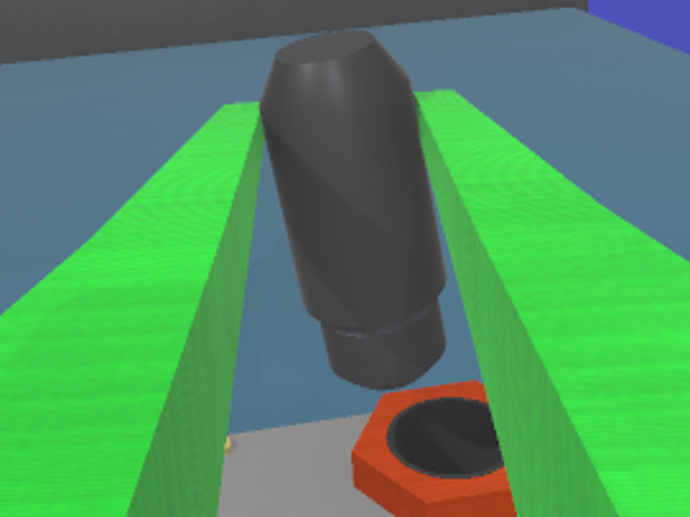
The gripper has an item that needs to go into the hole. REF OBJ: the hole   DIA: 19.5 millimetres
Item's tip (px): [390, 364]
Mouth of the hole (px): [452, 435]
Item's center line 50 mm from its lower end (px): [328, 67]
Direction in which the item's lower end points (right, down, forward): [0.20, 0.95, 0.23]
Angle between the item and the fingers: 87 degrees
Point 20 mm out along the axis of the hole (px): [447, 320]
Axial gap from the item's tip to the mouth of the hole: 13 mm
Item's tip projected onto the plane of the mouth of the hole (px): [394, 437]
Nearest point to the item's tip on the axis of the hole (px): [449, 361]
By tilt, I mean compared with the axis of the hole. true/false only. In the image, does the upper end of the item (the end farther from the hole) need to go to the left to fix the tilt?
false
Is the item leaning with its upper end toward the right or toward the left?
Its upper end is leaning toward the left.
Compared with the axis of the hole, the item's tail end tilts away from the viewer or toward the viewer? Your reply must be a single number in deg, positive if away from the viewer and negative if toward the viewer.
-3
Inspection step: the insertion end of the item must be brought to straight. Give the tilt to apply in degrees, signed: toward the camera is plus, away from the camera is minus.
3°
